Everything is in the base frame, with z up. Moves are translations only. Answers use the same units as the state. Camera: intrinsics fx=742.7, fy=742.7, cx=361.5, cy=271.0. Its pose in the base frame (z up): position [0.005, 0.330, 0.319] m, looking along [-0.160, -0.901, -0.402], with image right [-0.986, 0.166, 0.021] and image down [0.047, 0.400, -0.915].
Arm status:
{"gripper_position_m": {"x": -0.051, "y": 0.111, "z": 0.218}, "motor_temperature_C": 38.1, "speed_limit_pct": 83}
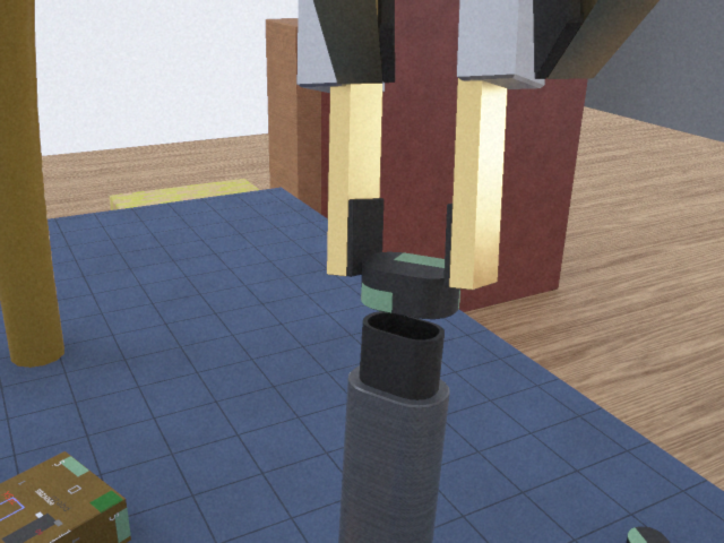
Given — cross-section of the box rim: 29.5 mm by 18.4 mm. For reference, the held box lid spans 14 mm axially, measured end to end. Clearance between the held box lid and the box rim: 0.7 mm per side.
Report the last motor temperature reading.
38.1 C
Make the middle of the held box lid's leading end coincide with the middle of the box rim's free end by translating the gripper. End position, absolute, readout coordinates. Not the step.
{"x": -0.051, "y": 0.105, "z": 0.206}
